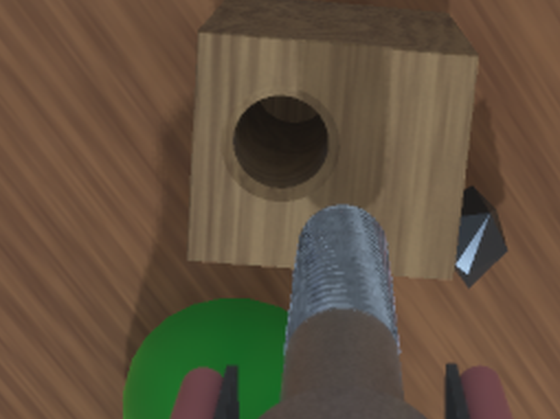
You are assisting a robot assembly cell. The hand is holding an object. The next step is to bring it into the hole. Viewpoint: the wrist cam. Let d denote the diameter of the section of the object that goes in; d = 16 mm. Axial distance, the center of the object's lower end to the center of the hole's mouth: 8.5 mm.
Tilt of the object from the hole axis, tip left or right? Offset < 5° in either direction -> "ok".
ok
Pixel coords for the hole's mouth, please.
(280, 145)
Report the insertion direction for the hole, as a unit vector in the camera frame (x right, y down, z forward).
[-0.05, -0.27, 0.96]
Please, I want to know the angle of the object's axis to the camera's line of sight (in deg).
18.6
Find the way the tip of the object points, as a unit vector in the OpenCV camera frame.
[-0.05, -0.27, 0.96]
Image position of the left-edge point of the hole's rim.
(232, 140)
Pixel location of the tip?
(342, 245)
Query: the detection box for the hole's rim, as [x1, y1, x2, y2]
[232, 97, 328, 191]
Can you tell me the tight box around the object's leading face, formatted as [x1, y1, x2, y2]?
[301, 206, 383, 283]
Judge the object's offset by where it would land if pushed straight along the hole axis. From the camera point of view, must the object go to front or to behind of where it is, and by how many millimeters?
To front, 15.0 mm
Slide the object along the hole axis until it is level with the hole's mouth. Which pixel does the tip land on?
(342, 230)
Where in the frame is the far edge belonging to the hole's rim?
(276, 191)
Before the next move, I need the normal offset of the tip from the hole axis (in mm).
19.6
